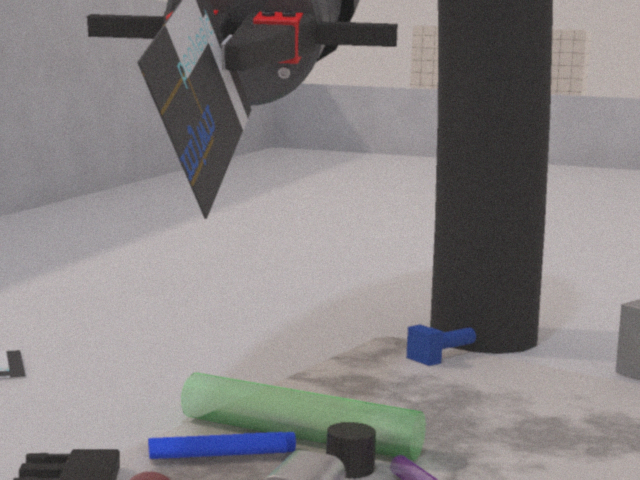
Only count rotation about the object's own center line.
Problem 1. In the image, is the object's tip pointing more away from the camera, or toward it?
toward
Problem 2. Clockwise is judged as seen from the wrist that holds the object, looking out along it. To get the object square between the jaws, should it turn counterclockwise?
yes
